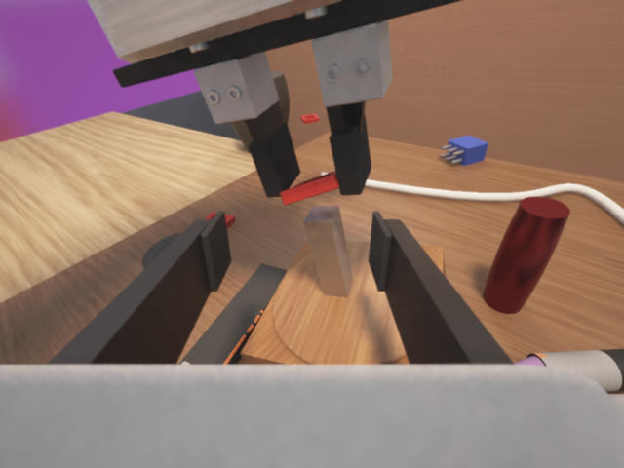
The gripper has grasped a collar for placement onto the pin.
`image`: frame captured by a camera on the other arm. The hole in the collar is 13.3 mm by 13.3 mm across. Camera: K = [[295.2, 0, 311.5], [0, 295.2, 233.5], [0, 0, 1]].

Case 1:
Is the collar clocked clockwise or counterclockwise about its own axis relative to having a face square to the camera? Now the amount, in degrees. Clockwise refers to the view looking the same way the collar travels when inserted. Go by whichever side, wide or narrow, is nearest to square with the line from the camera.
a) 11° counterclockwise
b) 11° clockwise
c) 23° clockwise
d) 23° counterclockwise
c

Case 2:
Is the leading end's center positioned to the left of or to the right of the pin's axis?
Right

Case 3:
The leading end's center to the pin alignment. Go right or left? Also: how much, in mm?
2 mm left

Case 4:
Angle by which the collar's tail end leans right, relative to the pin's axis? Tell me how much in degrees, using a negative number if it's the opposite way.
-6

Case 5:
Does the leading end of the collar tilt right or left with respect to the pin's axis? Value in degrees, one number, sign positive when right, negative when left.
6

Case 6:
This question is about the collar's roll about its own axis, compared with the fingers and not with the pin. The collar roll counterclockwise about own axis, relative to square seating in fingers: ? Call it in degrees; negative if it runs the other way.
2

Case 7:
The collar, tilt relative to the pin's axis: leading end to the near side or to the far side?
Near side

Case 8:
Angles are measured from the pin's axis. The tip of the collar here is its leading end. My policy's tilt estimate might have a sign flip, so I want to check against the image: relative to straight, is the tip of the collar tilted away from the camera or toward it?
The tip is tilted toward the camera.

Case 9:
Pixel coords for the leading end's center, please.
[319, 190]

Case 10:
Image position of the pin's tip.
[321, 213]

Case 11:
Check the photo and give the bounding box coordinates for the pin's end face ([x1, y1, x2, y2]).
[303, 205, 338, 221]

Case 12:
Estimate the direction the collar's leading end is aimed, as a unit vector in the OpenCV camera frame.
[0.34, 0.91, 0.22]

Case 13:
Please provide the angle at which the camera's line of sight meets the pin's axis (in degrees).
60

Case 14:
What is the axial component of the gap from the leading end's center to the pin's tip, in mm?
10

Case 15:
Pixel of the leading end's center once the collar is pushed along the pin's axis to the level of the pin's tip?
[325, 213]

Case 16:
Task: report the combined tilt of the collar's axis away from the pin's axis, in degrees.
22
